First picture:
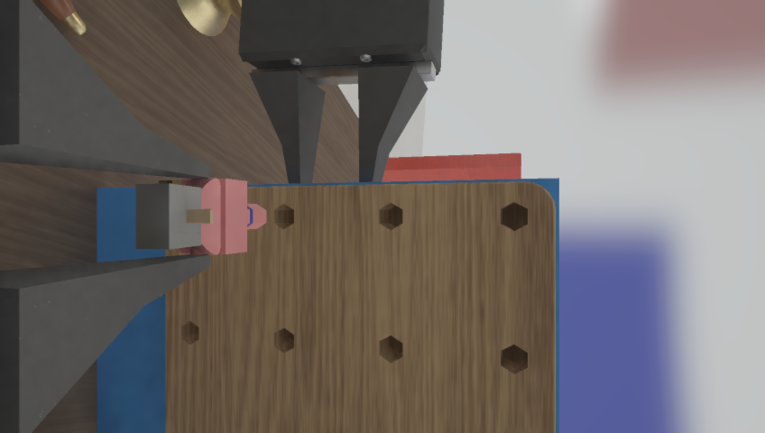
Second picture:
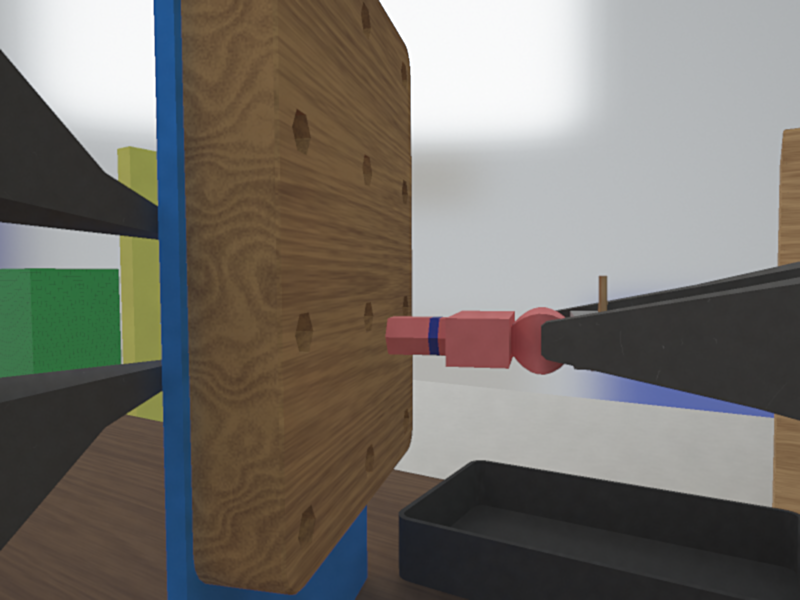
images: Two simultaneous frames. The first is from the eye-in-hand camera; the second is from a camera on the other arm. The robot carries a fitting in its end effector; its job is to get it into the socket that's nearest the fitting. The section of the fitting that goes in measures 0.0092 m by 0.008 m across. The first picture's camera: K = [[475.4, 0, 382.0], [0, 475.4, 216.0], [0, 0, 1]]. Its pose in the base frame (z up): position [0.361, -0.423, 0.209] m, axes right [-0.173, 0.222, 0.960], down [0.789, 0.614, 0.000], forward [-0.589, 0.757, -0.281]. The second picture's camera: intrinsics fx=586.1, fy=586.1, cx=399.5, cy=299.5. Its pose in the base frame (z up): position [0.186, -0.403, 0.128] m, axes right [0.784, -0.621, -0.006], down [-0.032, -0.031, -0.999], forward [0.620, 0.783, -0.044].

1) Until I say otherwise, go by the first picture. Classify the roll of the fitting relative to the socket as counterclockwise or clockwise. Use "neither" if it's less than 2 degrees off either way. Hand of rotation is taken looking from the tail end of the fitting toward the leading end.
neither
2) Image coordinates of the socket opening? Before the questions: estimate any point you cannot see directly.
(283, 216)
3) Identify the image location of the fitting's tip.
(257, 216)
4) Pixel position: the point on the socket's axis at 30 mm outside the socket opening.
(242, 216)
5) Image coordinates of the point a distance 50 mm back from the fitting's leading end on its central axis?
(158, 216)
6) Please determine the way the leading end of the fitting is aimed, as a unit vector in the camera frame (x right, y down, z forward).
[0.28, 0.00, 0.96]
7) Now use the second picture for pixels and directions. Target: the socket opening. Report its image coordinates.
(304, 333)
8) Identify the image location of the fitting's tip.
(390, 334)
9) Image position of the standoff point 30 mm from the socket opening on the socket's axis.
(432, 335)
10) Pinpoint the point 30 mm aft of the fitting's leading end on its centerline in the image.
(528, 337)
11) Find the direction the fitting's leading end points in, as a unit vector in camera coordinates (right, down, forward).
[-0.97, 0.00, 0.24]
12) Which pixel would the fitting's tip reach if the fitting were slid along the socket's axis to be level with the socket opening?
(304, 333)
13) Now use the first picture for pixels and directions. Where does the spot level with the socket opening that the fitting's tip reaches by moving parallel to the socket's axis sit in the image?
(283, 216)
